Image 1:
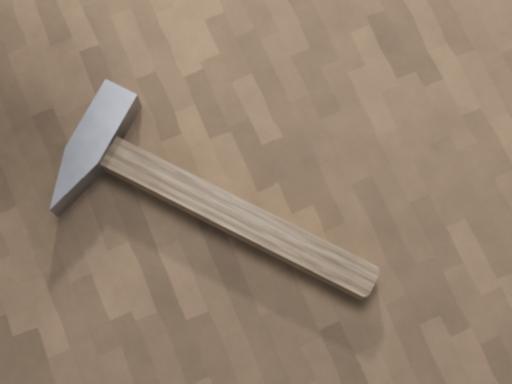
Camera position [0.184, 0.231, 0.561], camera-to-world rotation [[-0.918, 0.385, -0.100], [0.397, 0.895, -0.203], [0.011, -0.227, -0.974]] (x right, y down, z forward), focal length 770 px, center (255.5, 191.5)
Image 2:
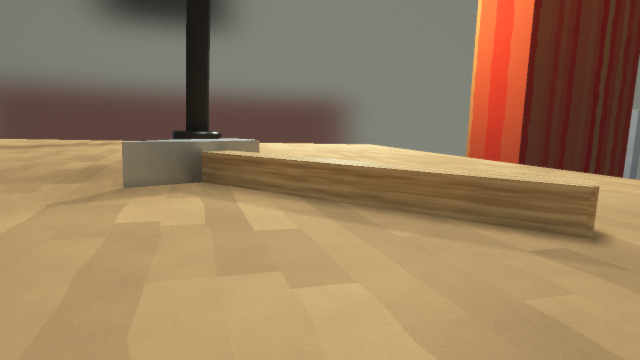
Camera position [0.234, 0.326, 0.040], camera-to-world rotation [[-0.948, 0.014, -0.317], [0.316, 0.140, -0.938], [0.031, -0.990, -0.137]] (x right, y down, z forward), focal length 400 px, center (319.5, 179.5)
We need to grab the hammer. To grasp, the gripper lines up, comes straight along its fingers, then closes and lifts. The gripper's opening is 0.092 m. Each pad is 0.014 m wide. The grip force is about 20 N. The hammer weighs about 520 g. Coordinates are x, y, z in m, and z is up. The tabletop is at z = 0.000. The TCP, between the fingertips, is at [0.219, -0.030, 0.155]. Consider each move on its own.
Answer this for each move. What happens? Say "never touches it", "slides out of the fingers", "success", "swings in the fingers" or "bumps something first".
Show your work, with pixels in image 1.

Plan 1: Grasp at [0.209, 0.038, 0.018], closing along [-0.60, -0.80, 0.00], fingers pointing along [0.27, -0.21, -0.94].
Open fingertips: [94, 196] and [129, 80]
Their height above the table: 0.018 m
Way in: clear.
The fingers overlap it by 0.011 m from their tips.
Width at the pads: 0.068 m
Once gripped, the pads press on it about 15° from head-on.
Weight: about 520 g
Center of mass: [113, 149]
The pads can hold that.
Answer: success

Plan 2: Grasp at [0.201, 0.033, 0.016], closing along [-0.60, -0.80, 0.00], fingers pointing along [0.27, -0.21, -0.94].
Open fingertips: [102, 187] and [137, 72]
Their height above the table: 0.016 m
Way in: clear.
The fingers overlap it by 0.013 m from their tips.
Width at the pads: 0.062 m
Once gripped, the pads press on it about 15° from head-on.
Weight: about 520 g
Center of mass: [113, 149]
The pads can hold that.
Answer: success
